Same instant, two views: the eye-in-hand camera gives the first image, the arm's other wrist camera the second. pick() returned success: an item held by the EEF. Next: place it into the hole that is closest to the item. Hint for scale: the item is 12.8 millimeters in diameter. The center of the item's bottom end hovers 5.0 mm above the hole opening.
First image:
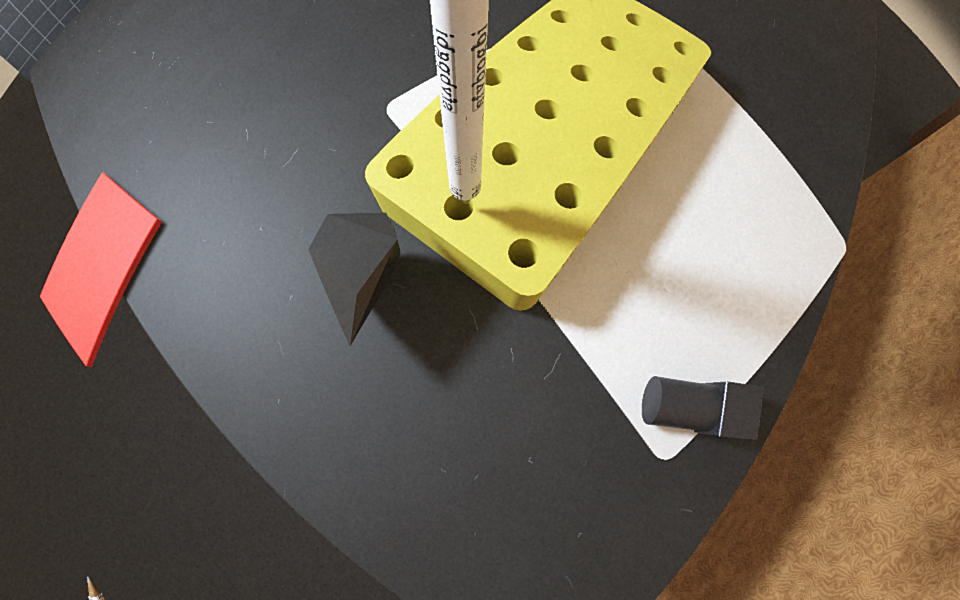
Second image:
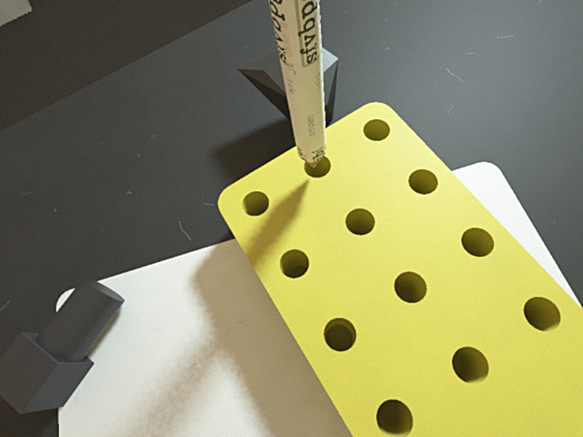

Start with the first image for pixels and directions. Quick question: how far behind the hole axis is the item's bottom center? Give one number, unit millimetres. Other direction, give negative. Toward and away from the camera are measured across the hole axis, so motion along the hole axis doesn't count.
-1

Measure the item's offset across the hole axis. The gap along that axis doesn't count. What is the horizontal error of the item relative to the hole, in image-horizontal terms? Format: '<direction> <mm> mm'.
right 3 mm

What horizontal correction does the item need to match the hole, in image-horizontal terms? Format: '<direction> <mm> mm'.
left 3 mm
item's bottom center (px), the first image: (466, 202)
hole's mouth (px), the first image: (458, 206)
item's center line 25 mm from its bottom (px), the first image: (465, 174)
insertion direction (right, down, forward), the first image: [0.00, 0.21, 0.98]
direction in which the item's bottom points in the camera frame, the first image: [-0.02, 0.22, 0.98]
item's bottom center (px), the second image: (313, 166)
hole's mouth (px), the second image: (317, 166)
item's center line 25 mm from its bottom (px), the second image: (310, 137)
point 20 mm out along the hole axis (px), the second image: (315, 143)
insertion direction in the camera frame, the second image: [0.11, 0.37, 0.92]
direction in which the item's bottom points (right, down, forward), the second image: [0.12, 0.35, 0.93]
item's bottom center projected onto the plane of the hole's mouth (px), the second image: (314, 171)
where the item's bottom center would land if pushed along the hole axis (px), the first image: (466, 207)

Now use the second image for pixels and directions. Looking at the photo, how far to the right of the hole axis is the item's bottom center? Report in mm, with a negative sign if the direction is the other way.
-2

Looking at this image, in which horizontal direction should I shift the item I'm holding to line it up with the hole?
To the right.
